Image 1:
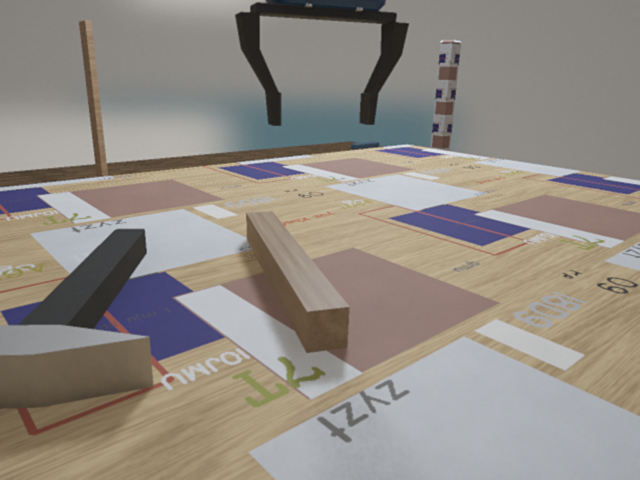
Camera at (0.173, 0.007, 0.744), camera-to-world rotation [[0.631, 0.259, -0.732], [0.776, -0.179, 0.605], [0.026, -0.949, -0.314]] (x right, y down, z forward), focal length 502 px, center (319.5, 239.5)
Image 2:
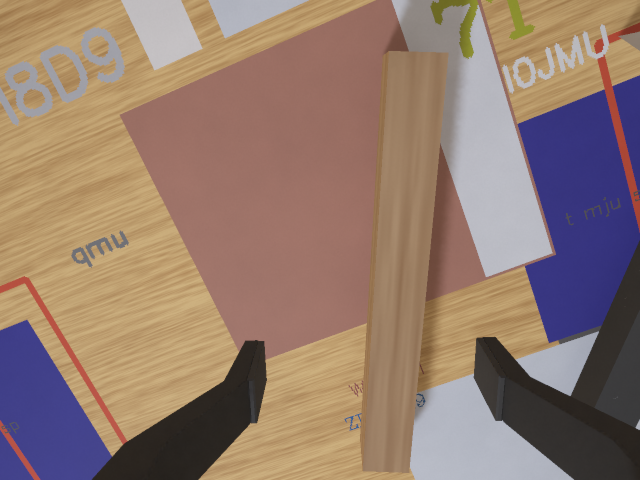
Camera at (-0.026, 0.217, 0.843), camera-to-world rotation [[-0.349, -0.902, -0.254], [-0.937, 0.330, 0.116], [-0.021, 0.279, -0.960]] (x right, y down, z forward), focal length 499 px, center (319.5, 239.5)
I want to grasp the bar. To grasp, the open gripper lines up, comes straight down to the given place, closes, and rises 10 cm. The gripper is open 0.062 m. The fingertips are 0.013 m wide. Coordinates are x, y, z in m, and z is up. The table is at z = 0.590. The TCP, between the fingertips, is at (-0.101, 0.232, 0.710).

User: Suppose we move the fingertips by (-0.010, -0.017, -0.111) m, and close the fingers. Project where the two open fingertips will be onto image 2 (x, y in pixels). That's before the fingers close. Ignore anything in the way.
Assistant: (330, 256) and (451, 254)

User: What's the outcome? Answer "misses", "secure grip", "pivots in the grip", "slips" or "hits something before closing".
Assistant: secure grip
